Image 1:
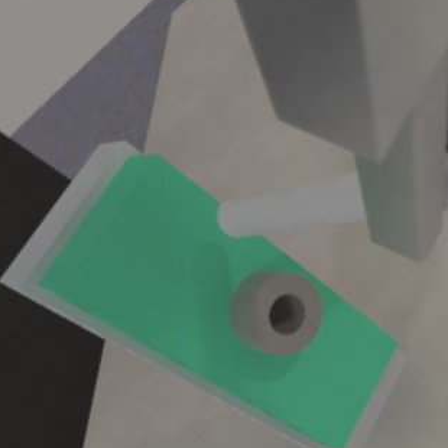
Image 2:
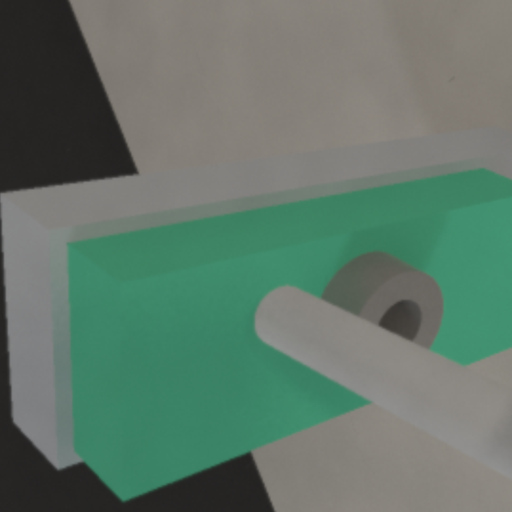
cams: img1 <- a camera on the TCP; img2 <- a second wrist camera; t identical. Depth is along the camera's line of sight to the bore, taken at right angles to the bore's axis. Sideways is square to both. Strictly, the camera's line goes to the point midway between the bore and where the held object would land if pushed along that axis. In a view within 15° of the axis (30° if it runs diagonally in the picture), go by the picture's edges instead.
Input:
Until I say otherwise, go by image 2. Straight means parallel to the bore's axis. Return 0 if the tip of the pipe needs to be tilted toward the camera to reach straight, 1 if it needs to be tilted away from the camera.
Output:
0
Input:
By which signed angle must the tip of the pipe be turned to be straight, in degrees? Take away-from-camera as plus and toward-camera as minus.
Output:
-6°
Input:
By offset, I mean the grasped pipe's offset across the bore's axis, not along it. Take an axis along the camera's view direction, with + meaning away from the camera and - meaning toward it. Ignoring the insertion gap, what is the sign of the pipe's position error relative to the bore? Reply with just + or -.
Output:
-
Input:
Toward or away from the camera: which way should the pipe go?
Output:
Away from the camera
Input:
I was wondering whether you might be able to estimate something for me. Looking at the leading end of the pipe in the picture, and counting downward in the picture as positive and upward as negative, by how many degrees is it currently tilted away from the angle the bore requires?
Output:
+4°
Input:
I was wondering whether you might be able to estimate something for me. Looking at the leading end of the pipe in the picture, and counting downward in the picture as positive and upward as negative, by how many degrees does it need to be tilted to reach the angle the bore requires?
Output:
-4°
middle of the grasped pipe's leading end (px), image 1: (235, 217)
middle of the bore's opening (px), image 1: (287, 314)
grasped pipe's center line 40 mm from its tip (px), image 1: (329, 201)
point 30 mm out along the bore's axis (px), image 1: (350, 328)
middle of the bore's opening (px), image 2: (399, 327)
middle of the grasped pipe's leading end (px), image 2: (282, 315)
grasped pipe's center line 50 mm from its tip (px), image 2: (481, 417)
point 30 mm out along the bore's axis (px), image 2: (504, 390)
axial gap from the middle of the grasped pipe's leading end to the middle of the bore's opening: 4 mm
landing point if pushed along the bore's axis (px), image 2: (270, 307)
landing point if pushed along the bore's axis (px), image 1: (229, 217)
